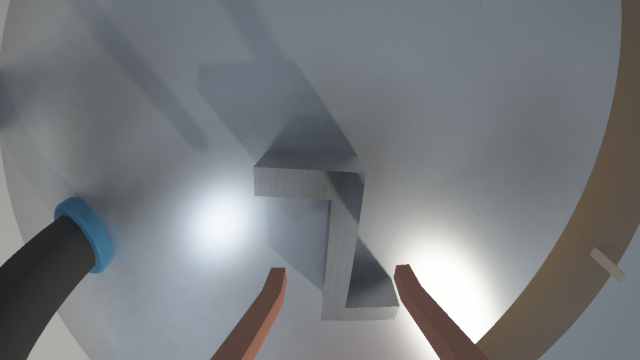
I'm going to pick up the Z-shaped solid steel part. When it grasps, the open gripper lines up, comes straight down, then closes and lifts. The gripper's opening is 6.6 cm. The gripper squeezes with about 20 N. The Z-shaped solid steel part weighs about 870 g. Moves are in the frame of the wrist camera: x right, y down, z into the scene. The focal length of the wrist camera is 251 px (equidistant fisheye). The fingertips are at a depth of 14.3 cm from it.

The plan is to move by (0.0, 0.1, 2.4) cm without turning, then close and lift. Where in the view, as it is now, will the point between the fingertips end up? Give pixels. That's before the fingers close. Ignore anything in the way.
(338, 263)

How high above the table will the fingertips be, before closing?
2.0 cm

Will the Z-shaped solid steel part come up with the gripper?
Yes.

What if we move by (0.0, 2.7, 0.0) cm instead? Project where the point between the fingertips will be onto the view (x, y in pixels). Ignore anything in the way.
(340, 313)

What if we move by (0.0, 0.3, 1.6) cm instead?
(339, 269)

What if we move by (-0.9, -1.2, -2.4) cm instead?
(326, 270)

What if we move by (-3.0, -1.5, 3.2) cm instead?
(295, 239)
